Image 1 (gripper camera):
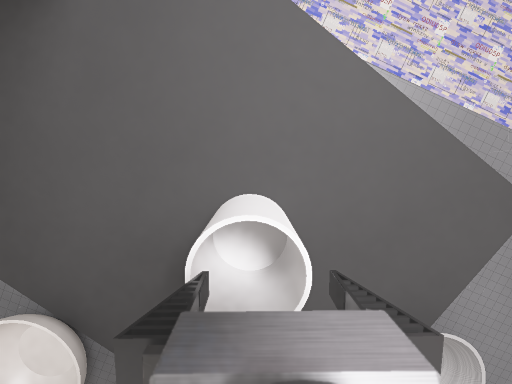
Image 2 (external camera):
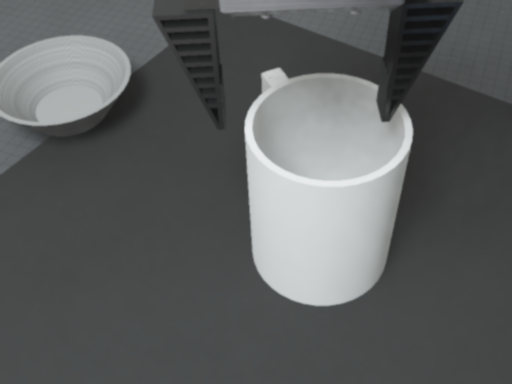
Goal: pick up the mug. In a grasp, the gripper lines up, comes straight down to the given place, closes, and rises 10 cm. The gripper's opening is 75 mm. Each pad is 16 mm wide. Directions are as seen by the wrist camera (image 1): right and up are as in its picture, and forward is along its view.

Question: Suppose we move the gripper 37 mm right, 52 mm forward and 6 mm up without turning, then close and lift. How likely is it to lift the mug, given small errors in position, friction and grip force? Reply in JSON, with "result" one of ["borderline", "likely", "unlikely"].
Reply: {"result": "likely"}

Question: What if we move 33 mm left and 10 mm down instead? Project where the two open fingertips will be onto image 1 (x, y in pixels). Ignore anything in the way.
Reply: (155, 298) and (275, 297)

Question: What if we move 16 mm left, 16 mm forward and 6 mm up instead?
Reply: (189, 266) and (298, 265)
